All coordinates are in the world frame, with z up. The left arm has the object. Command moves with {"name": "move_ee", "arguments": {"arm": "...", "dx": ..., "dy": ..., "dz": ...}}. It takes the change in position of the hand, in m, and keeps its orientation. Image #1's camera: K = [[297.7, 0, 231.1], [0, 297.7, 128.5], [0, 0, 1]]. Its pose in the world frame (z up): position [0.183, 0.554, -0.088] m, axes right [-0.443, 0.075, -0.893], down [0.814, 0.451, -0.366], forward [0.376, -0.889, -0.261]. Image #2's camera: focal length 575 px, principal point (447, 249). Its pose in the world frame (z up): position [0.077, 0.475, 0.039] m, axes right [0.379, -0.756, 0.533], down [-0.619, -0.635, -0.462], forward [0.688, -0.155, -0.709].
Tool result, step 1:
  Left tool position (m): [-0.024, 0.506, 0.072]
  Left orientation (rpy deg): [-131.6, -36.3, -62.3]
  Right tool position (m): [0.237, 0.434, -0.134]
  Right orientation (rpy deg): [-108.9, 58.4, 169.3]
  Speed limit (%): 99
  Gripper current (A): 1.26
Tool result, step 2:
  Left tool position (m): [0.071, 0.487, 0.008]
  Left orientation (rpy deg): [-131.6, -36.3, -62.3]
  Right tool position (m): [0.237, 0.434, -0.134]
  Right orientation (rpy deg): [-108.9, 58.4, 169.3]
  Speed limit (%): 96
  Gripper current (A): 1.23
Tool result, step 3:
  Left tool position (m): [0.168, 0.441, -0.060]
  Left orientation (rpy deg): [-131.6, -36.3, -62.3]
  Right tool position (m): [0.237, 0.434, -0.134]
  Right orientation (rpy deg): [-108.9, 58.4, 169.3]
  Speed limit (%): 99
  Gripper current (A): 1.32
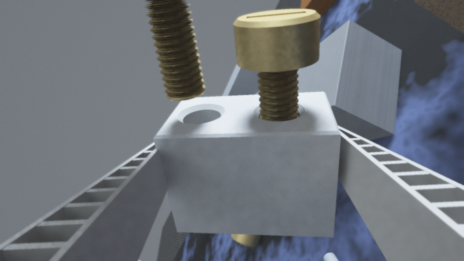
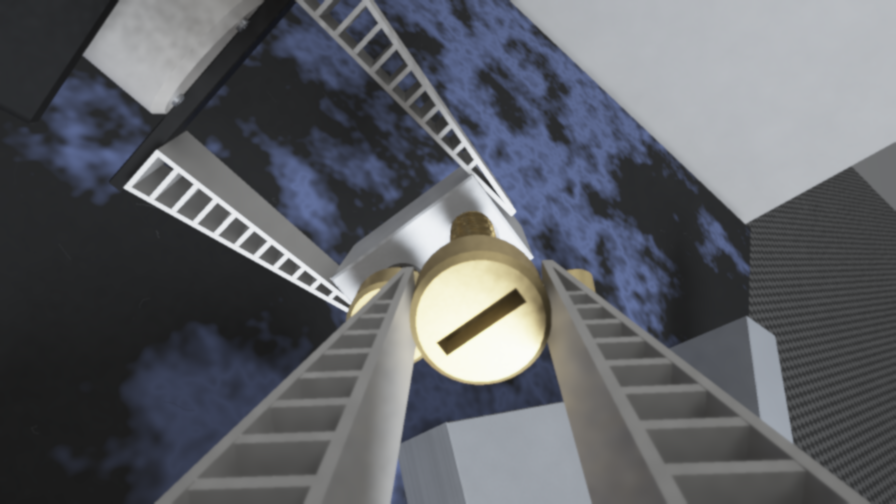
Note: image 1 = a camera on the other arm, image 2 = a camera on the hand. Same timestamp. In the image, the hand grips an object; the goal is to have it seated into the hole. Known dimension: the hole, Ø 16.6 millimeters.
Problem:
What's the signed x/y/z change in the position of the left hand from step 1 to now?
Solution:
[0.192, -0.065, -0.132]

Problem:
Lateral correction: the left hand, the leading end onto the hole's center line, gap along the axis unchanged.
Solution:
{"name": "move_ee", "arguments": {"arm": "left", "dx": -0.002, "dy": -0.004, "dz": -0.004}}

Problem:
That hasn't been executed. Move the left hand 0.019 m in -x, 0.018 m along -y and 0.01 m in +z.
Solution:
{"name": "move_ee", "arguments": {"arm": "left", "dx": -0.019, "dy": -0.018, "dz": 0.010}}
